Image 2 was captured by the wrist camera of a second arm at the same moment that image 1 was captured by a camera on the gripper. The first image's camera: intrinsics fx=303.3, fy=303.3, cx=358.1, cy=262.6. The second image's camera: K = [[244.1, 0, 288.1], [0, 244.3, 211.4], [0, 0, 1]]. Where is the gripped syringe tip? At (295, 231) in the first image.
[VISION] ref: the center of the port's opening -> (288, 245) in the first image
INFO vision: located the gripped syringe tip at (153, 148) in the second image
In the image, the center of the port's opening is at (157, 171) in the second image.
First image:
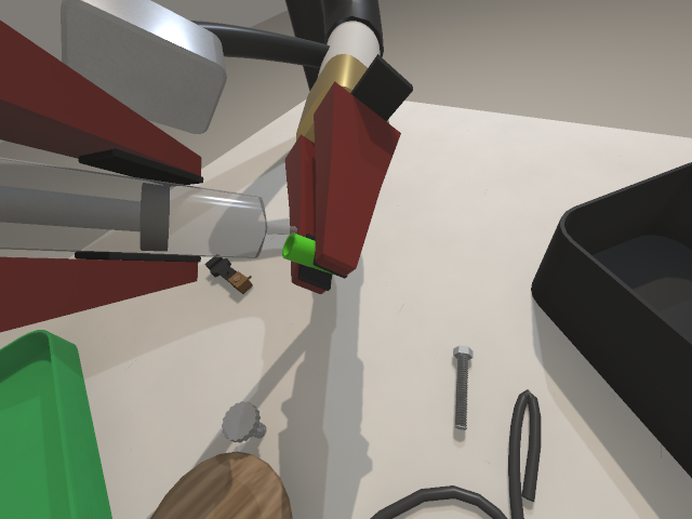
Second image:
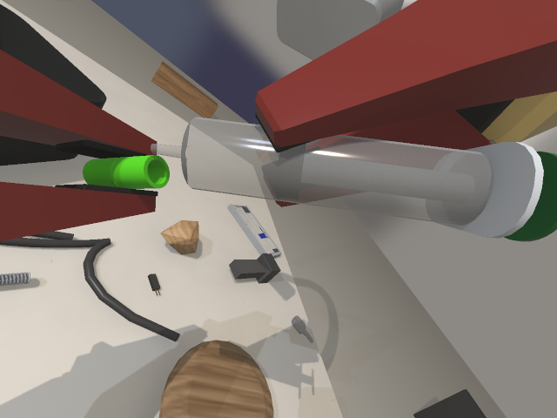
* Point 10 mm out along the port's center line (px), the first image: (261, 236)
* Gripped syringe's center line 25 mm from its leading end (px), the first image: (216, 223)
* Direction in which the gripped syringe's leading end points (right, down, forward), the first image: [0.83, 0.03, 0.55]
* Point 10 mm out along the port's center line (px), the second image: (186, 170)
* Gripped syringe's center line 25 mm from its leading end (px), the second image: (238, 159)
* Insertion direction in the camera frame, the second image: [-0.96, -0.01, 0.27]
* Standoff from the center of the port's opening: 0.5 mm
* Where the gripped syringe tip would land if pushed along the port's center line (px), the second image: (152, 148)
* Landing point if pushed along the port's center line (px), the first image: (296, 231)

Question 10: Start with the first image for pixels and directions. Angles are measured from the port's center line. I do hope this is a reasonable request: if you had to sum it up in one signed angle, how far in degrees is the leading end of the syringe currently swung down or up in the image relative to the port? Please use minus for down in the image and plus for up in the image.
+15°

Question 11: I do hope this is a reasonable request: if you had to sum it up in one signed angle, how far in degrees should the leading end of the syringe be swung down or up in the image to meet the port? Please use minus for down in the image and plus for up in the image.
-15°

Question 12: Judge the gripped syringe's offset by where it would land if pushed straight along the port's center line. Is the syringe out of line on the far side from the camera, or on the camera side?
On the camera side, 3.6 mm.

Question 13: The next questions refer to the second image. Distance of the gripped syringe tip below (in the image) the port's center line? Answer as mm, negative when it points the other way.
-6.7

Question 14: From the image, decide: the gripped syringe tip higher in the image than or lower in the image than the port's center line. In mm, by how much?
Higher, 6.7 mm

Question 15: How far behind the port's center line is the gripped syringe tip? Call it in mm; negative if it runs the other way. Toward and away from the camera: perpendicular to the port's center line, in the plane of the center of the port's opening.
-0.5

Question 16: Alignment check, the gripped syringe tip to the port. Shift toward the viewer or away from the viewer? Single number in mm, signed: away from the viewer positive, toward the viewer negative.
0.5

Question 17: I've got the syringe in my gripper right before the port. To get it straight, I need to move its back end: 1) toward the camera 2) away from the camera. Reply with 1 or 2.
1

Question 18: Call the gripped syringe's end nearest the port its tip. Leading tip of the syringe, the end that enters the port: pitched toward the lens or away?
Toward the lens
